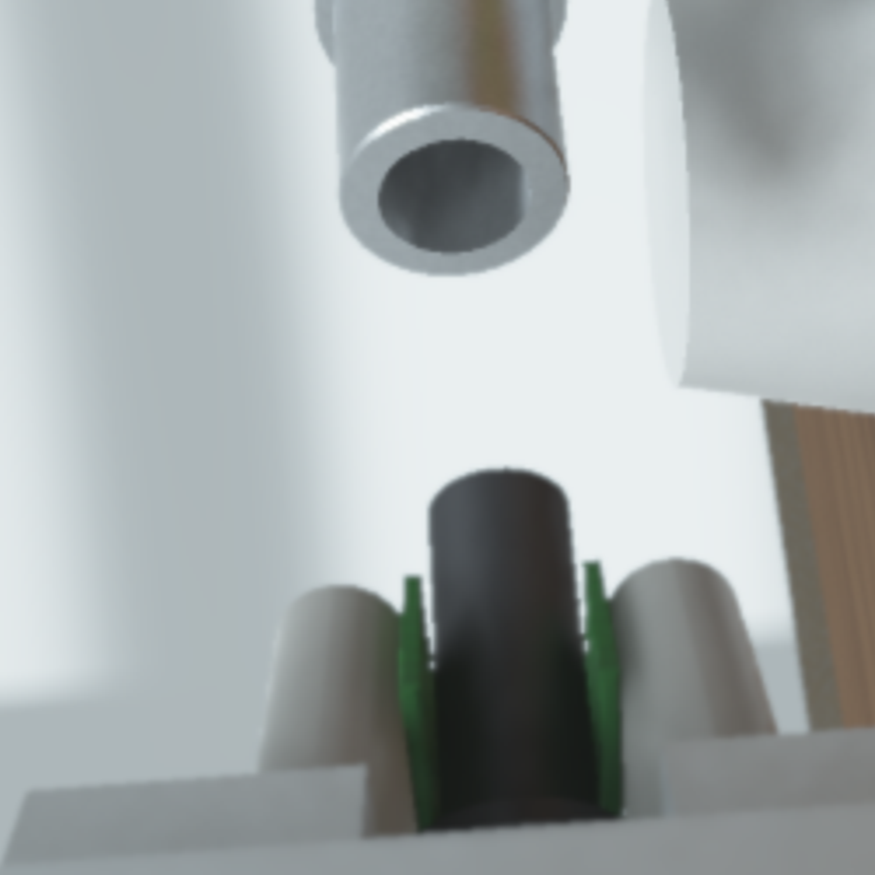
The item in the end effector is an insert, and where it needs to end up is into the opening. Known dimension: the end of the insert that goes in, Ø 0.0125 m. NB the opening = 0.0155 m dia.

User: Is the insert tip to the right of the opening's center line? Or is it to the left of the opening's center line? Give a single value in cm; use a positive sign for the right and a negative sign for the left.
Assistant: 0.18
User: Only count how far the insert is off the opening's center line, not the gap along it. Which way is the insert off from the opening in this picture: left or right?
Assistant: right
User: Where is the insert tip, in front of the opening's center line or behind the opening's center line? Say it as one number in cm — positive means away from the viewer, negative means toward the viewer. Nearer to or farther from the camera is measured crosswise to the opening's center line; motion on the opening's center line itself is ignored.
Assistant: -0.44
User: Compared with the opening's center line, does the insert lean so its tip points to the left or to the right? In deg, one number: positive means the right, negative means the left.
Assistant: 0
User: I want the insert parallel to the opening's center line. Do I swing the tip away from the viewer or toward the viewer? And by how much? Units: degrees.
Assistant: toward, 3 degrees
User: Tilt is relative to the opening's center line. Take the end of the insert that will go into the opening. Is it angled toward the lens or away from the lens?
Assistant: Away from the lens
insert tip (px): (498, 511)
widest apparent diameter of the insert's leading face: 144 px
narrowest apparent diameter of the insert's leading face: 86 px
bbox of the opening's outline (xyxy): [377, 139, 531, 253]
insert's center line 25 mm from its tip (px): (517, 767)
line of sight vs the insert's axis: 53 degrees
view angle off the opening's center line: 45 degrees
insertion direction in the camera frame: [-0.05, -0.89, 0.45]
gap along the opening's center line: 4.09 cm
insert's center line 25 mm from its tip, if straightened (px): (519, 774)
